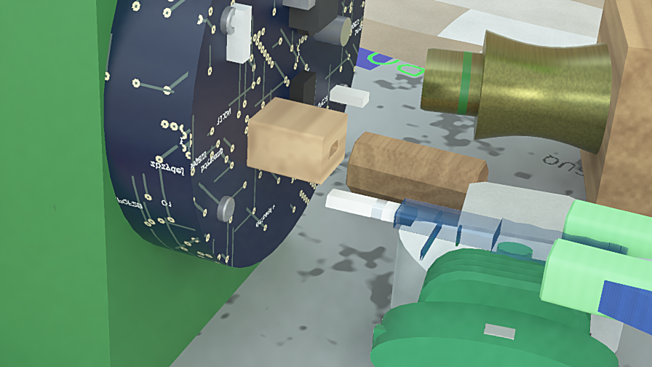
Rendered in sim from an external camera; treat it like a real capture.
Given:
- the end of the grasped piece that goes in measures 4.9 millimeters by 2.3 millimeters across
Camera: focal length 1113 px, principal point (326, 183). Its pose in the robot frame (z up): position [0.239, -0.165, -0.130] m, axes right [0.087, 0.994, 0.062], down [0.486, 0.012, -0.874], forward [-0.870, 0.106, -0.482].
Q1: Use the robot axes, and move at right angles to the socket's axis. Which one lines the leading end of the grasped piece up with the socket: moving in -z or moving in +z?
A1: +z

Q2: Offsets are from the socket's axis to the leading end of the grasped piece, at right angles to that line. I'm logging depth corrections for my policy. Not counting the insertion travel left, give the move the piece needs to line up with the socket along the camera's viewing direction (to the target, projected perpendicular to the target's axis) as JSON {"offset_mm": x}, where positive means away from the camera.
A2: {"offset_mm": -4.2}

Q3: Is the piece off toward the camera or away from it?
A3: away
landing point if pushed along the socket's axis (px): (328, 196)
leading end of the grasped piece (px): (329, 196)

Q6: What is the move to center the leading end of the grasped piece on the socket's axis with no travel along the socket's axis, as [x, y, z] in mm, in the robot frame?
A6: [-0.8, 0.4, 10.1]

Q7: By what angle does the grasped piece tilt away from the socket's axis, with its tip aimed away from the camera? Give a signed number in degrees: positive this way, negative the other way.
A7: -1

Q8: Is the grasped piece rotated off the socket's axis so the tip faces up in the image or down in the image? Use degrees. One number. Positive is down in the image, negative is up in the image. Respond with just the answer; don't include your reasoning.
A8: 1

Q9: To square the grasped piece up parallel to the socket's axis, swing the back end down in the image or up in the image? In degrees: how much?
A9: down, 1°

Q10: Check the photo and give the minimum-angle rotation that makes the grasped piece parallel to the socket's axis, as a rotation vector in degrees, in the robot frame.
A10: [-1, 0, -1]
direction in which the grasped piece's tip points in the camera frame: [-0.93, -0.21, 0.29]
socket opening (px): (334, 148)

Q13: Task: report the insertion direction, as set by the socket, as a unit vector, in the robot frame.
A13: [-0.46, -0.89, 0.00]
